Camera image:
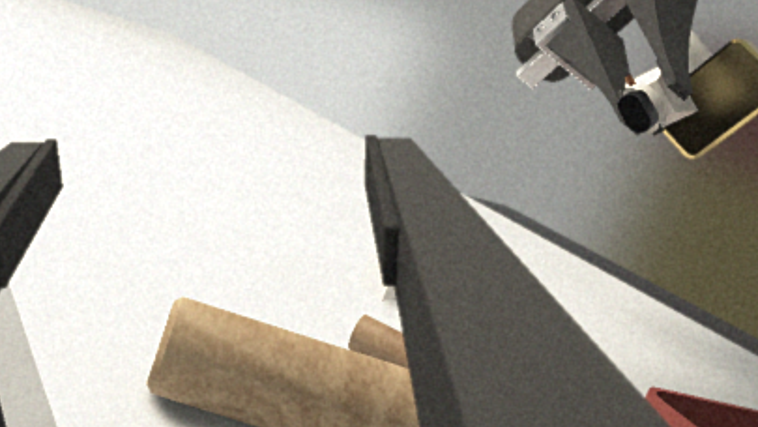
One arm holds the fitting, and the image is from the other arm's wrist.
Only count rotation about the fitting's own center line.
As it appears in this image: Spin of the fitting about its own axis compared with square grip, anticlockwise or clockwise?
clockwise
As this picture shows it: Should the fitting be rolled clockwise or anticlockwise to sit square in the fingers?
anticlockwise
